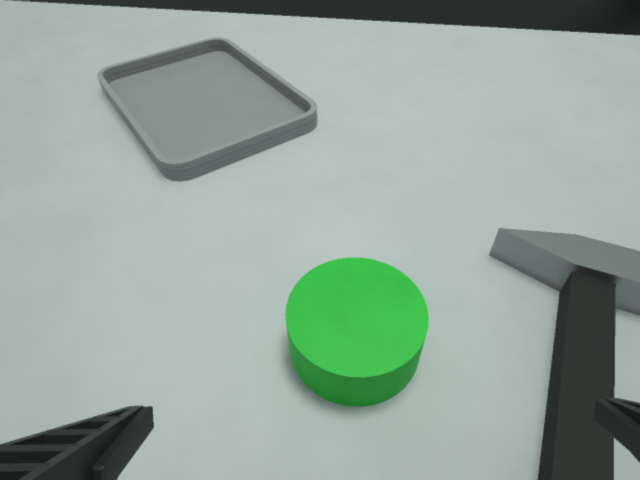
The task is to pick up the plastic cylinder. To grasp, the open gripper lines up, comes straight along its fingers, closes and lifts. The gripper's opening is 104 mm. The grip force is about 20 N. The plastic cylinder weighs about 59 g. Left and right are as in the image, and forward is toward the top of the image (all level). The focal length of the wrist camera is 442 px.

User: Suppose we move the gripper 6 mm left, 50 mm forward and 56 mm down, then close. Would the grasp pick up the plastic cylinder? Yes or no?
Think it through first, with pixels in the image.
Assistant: Open fingertips: (212, 349) and (468, 345)
Their height above the table: 14 mm
Way in: clear.
The fingers overlap it by 21 mm from their tips.
Width at the pads: 52 mm
Once gripped, the pads press on it about 25° from head-on.
Weight: about 59 g
Center of mass: (355, 327)
The pads can hold that.
Answer: Yes
